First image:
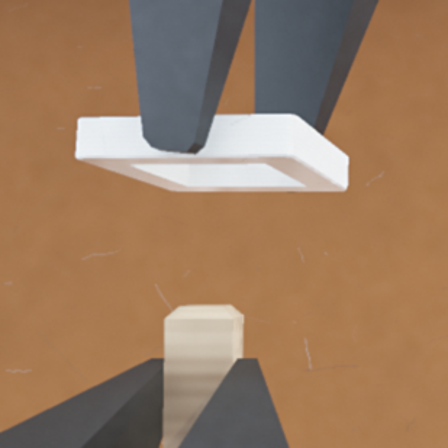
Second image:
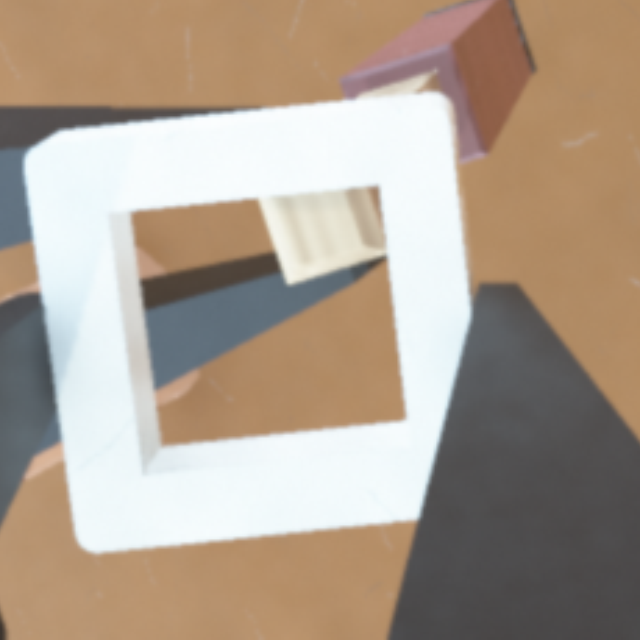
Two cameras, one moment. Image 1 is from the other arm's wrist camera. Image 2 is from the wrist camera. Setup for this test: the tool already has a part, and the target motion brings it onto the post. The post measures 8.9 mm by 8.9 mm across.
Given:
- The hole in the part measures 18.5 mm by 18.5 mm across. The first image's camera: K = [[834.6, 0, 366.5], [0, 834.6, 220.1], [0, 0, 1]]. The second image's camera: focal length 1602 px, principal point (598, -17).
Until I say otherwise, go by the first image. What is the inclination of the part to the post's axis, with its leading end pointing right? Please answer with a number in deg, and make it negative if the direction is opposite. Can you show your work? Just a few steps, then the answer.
Leading end at (223, 176)
10 mm back along its center line: (226, 105)
If it were straight, that would be at (224, 104)
The difference has a component of 2.8 px right
At about 7.34 px/mm, that's 2.8 / 7.34 = 0.4 mm
Its back end leans asin(0.4 / 10) = 2° that way, so its leading end points left
Answer: -2
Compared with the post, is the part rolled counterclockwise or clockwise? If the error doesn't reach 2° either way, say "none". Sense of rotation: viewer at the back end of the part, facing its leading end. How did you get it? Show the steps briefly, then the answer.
Across its leading end, its midline runs from (127, 176) to (324, 176)
Matched to the post, that would run from (119, 173) to (327, 179)
So it's rolled about 12° clockwise
Answer: Clockwise
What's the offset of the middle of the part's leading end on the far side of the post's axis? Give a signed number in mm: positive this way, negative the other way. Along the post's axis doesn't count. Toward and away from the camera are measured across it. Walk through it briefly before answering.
The first image: leading end at (223, 176), post at (205, 305)
The second image: leading end at (274, 308), post at (317, 222)
Let g be the gap along the axis, d the offset away from the first image's camera, and s the offset to the right in the first image
s ≈ 2.1 mm
In the first image it looks 17.7 mm out along the axis: 1.0 g + 0.03 d = 17.7
In the second image it looks 6.5 mm out along the axis: 0.3 g - 0.9 d + 0.32 s = 6.5
Solving: g = 17.7 mm, d = -0.6 mm
Answer: -0.6
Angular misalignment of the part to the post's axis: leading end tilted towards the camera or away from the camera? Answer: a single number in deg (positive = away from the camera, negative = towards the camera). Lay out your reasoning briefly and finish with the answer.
Leading end at (223, 176)
10 mm back along its center line: (226, 105)
If it were straight, that would be at (224, 104)
The difference has a component of 0.5 px away from the camera
At about 1.46 px/mm, that's 0.5 / 1.46 = 0.3 mm
Its back end leans asin(0.3 / 10) = 2° that way, so its leading end points towards the camera
Answer: -2
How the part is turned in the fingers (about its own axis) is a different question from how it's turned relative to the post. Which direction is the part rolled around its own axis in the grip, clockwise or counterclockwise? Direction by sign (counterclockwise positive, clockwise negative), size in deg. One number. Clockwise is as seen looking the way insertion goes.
5
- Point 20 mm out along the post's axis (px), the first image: (207, 159)
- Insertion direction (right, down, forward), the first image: [0.00, 1.00, -0.07]
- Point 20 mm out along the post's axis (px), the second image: (257, 288)
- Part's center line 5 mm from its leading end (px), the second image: (260, 330)
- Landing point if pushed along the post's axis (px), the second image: (324, 248)
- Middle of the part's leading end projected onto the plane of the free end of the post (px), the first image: (221, 305)
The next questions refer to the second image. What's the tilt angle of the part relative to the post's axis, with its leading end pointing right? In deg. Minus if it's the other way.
-3
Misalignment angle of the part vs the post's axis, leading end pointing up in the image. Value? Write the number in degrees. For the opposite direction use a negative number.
1
